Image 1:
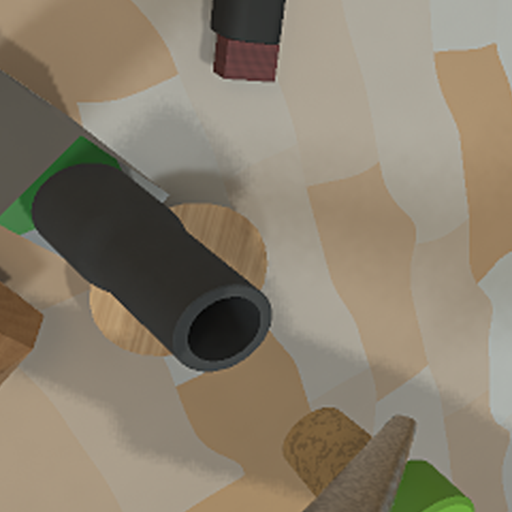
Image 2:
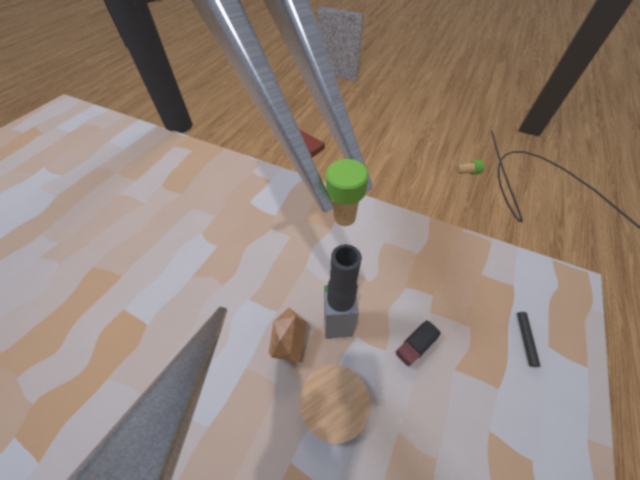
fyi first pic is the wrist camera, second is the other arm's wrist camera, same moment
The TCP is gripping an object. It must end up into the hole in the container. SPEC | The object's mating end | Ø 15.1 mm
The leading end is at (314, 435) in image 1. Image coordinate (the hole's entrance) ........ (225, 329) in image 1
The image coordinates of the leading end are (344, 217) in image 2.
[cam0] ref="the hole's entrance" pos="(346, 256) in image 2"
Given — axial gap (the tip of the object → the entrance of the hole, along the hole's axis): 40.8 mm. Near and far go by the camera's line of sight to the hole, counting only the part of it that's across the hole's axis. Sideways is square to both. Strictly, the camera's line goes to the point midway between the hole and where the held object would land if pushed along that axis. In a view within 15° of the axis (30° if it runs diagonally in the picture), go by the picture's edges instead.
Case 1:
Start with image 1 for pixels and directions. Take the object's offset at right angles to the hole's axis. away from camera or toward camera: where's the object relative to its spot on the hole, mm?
toward camera, 0.9 mm
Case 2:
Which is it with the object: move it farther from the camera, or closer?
Move it farther from the camera, 0.9 mm.
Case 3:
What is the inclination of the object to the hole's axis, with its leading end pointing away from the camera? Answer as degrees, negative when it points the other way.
-2
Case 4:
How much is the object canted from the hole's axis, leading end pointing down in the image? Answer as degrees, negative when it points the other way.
-2
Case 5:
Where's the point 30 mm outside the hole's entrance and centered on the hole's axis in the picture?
(301, 396)
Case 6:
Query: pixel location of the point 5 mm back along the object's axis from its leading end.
(329, 450)
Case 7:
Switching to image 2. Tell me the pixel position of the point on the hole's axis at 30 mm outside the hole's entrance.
(349, 230)
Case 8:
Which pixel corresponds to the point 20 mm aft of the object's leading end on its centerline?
(346, 194)
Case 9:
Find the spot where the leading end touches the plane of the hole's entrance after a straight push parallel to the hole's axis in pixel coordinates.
(341, 254)
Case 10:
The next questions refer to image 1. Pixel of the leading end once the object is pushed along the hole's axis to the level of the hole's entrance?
(208, 339)
